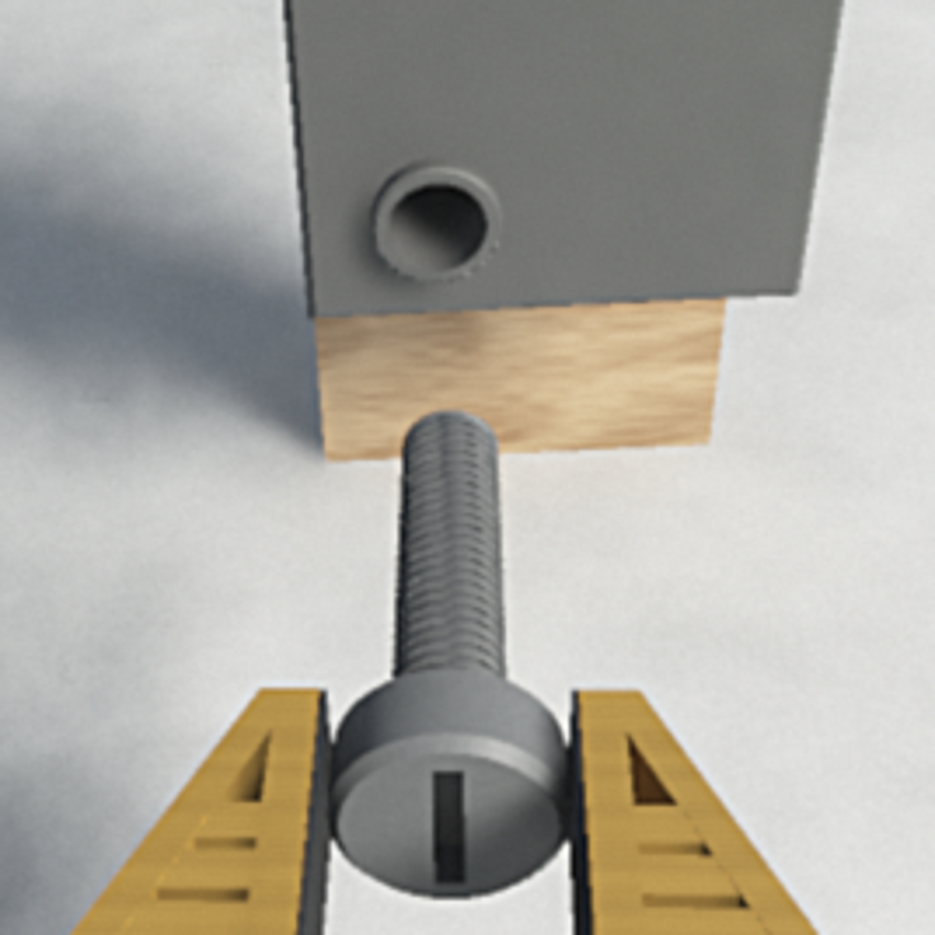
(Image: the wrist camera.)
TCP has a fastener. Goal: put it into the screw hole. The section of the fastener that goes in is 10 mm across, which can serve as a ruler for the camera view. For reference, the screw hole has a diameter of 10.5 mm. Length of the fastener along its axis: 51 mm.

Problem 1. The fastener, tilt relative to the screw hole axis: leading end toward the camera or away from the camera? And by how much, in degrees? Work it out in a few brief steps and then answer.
Leading end at [449, 447]
50 mm back along its center line: [448, 824]
If it were straight, that would be at [483, 843]
The difference has a component of 20.4 px toward the camera
At about 8.12 px/mm, that's 20.4 / 8.12 = 2.5 mm
Its back end leans asin(2.5 / 50) = 3° that way, so its leading end points away from the camera
Final answer: Away, 3 degrees

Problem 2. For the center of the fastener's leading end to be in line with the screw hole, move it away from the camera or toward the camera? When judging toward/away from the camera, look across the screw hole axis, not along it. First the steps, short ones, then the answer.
Leading end at [449, 447], screw hole at [437, 228]
Gap along the axis ≈ 19.7 mm
Pushed straight in, it lands at [440, 336]
Its miss has a component of 107.7 px away from the camera
Scale that way ≈ 8.02 px/mm
Offset = 107.7 / 8.02 = 13.4 mm
Final answer: Toward

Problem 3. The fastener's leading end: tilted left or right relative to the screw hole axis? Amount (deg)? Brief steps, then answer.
Leading end at [449, 447]
50 mm back along its center line: [448, 824]
If it were straight, that would be at [483, 843]
The difference has a component of 33.1 px left
At about 12.88 px/mm, that's 33.1 / 12.88 = 2.6 mm
Its back end leans asin(2.6 / 50) = 3° that way, so its leading end points right
Final answer: Right, 3 degrees
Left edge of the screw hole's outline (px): [386, 233]
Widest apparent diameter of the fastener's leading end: 95 px
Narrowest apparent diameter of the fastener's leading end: 77 px
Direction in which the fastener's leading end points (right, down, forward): [0.04, -0.64, 0.77]
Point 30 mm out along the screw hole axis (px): [453, 401]
